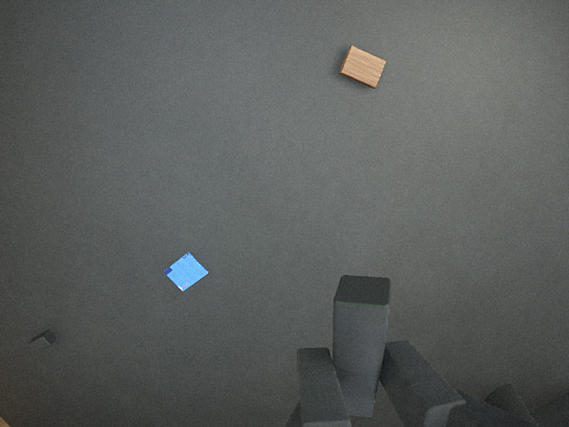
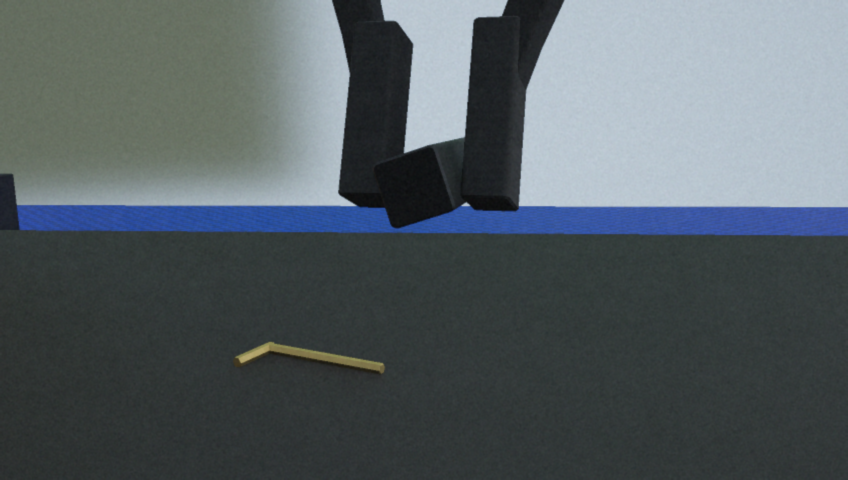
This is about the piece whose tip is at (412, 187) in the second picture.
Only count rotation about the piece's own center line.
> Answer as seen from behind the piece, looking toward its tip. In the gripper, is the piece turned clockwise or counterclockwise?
Clockwise
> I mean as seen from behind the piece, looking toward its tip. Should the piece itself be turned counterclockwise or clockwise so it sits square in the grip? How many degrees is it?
Counterclockwise, 18°
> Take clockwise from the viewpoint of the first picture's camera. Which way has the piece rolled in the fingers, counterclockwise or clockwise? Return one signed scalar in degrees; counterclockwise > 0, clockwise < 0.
-18
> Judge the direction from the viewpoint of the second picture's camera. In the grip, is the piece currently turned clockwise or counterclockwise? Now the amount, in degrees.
Counterclockwise, 18°
